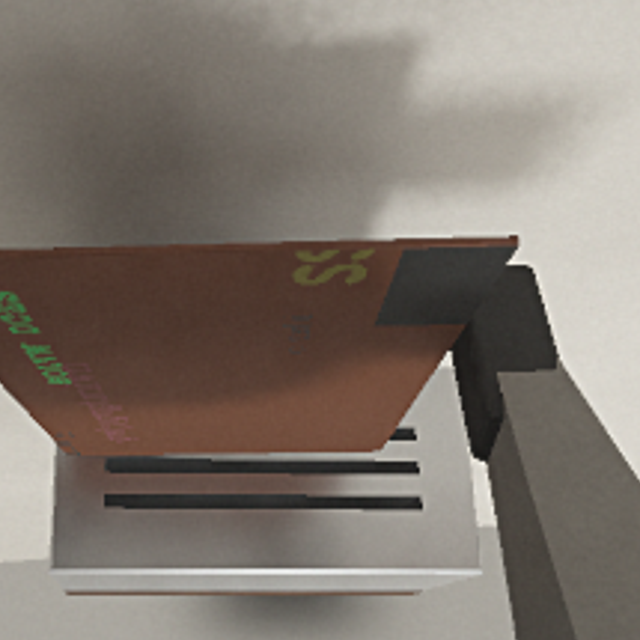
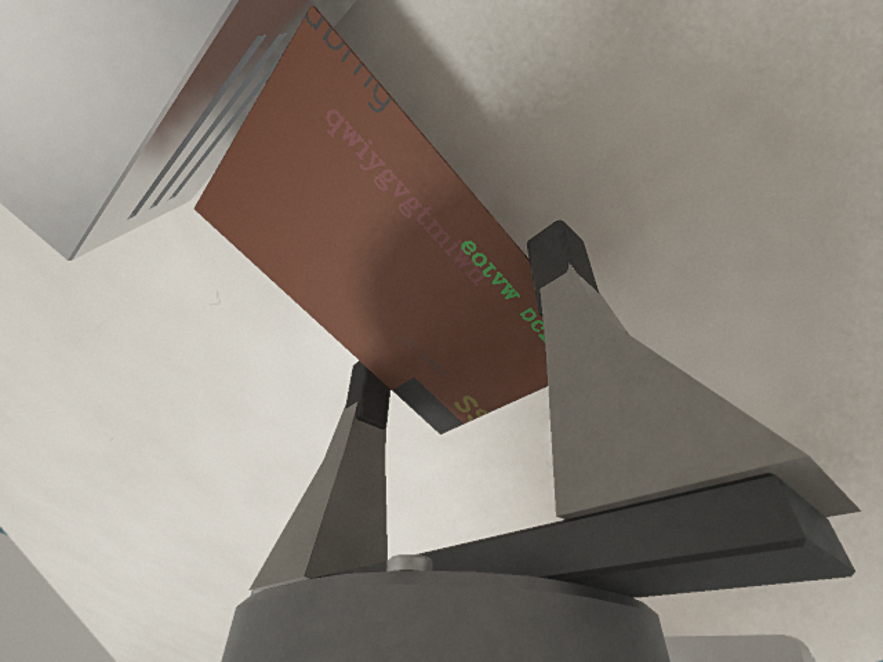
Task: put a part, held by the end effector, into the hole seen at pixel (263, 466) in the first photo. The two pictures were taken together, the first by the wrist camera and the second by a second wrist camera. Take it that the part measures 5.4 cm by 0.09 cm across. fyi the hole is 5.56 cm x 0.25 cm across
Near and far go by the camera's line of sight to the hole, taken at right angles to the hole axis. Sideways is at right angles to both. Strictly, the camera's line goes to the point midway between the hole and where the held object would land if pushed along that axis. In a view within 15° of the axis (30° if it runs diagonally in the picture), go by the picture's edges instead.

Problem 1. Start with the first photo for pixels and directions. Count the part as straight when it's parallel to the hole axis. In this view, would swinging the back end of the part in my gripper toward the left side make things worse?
Yes
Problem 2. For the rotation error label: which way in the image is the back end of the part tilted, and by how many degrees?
Left, 6.4°
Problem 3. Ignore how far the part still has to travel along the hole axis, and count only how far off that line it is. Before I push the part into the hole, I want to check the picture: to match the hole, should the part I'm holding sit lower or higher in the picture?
lower
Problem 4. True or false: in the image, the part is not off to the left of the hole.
False
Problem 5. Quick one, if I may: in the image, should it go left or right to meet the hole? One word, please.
right
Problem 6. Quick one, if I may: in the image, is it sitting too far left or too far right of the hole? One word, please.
left
